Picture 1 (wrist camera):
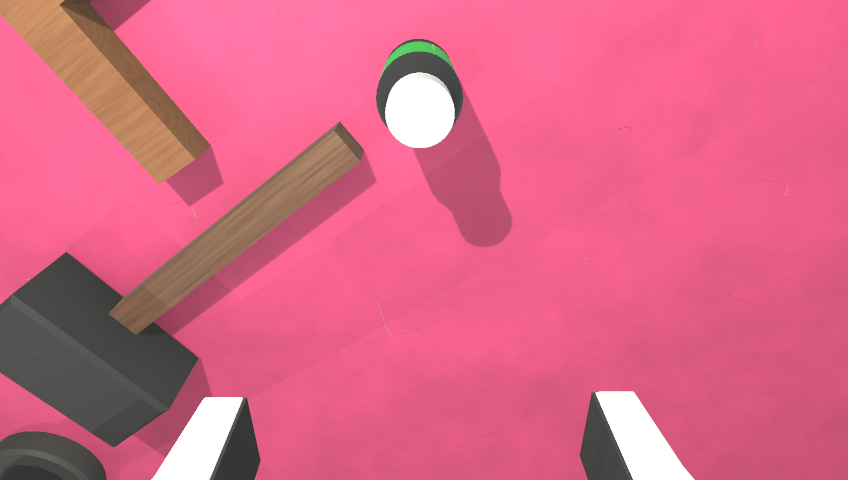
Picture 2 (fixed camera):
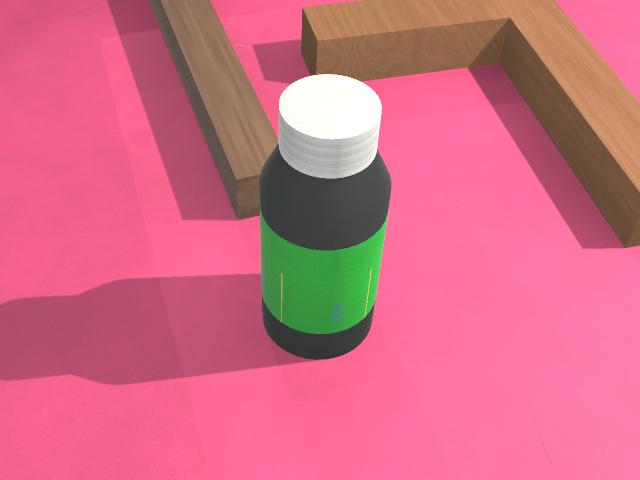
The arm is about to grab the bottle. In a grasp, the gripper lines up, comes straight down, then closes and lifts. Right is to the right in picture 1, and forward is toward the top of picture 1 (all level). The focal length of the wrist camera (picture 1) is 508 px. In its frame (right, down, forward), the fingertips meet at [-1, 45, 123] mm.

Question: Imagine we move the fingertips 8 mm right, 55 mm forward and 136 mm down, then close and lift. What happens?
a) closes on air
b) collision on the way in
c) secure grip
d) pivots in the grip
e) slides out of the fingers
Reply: c

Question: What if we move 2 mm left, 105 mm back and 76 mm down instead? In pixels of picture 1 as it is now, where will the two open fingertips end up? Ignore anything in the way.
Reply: [329, 463] and [500, 461]
